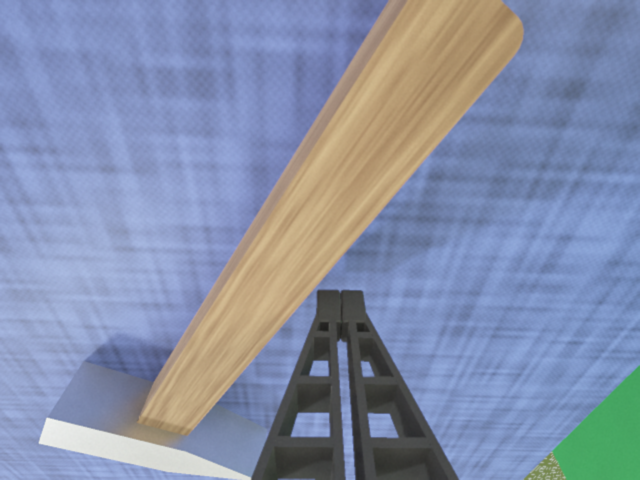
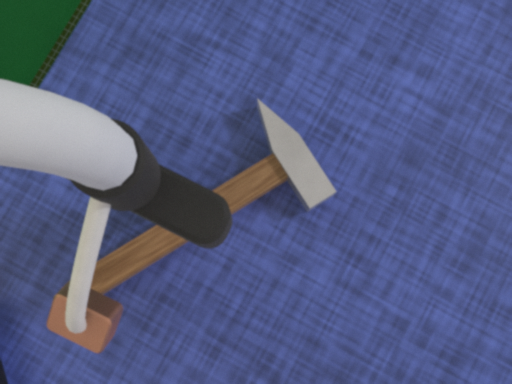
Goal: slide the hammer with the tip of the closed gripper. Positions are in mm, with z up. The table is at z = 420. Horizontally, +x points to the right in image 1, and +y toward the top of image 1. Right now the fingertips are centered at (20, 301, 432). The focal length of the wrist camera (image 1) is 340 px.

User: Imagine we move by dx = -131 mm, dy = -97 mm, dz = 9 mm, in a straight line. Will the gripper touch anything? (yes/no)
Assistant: yes

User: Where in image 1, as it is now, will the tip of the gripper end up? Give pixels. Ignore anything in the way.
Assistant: (89, 440)

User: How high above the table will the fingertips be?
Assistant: 21 mm
